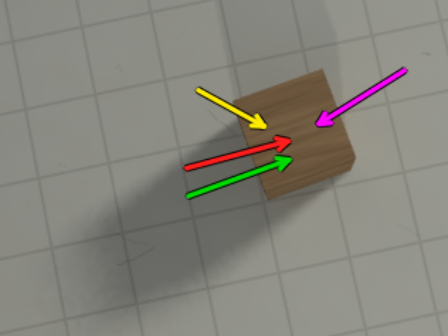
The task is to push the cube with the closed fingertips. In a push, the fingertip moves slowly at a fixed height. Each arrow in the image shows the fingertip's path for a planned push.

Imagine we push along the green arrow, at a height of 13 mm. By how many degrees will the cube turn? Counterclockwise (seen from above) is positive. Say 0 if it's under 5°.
15

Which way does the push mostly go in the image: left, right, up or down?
right
